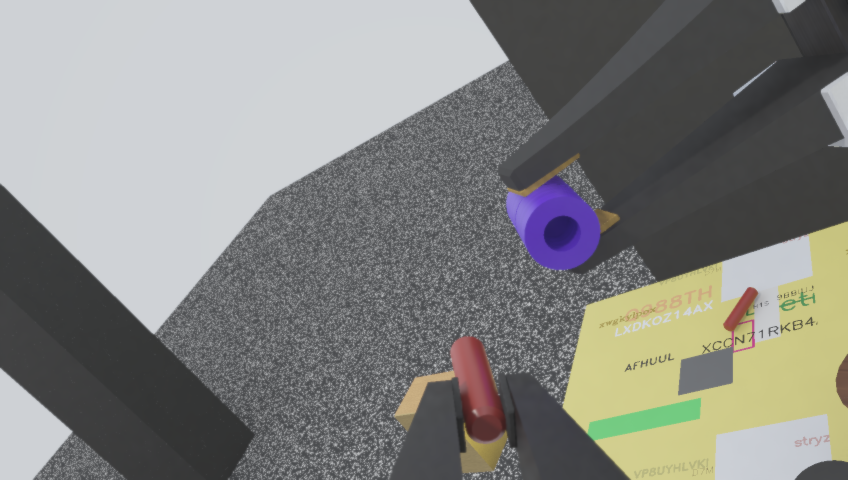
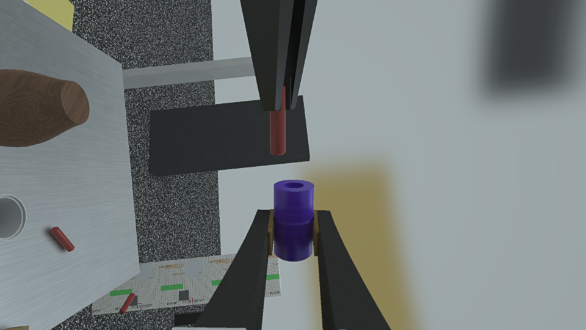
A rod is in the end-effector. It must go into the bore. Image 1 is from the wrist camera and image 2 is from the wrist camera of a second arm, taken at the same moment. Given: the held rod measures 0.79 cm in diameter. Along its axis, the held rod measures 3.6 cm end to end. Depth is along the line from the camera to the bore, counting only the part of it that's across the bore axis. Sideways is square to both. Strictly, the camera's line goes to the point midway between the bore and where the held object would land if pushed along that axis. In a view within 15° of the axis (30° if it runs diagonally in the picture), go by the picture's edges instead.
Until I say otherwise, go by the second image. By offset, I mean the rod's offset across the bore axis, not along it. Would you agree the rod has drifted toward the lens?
No

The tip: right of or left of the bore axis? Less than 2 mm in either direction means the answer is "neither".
left

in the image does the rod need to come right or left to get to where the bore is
right

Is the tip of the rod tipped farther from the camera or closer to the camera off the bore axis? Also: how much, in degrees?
farther, 1 degree
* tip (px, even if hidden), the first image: (467, 350)
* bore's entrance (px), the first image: (562, 233)
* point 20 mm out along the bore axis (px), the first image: (581, 259)
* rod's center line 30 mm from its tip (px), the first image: (483, 413)
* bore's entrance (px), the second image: (294, 185)
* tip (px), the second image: (277, 154)
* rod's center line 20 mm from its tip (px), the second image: (277, 116)
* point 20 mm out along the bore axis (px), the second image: (294, 139)
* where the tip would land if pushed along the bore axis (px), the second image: (277, 166)
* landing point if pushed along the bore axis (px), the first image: (464, 338)
